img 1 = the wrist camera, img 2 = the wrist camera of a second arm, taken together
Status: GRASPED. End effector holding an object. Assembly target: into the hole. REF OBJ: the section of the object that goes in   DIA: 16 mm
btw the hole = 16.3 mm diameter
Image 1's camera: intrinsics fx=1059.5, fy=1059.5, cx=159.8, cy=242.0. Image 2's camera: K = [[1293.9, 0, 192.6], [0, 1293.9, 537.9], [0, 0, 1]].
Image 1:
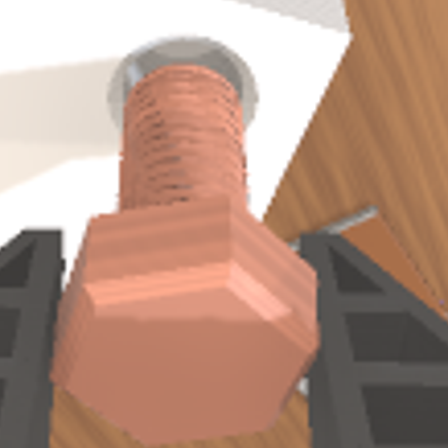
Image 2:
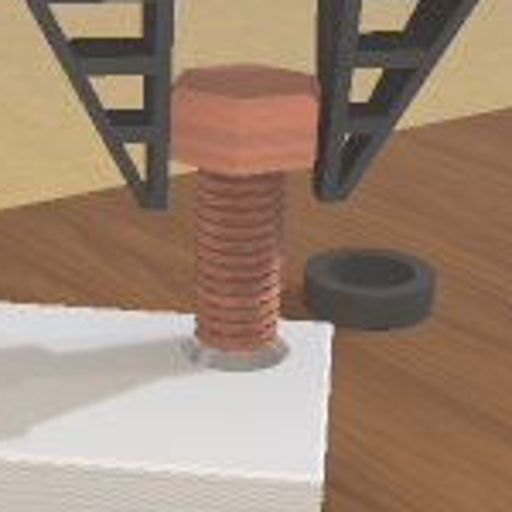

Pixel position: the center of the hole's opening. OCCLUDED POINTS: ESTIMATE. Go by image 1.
x=182, y=100

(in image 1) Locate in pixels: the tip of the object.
x=182, y=111

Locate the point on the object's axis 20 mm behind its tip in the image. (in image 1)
x=183, y=206

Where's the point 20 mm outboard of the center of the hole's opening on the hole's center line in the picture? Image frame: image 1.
x=183, y=193

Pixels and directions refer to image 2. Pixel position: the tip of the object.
x=235, y=335

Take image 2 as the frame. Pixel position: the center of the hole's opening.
x=235, y=348

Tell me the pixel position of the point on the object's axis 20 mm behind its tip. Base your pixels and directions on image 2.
x=239, y=232

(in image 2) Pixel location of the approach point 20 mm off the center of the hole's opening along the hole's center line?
x=239, y=246

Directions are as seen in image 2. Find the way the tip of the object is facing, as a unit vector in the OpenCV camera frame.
[-0.02, 0.84, 0.55]

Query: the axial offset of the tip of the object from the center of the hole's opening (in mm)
2.6 mm

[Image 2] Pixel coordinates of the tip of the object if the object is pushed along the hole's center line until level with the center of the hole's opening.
x=235, y=348

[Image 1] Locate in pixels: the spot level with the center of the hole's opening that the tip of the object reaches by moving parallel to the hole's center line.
x=182, y=100

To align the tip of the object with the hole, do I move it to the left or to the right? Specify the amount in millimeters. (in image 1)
0.0 mm
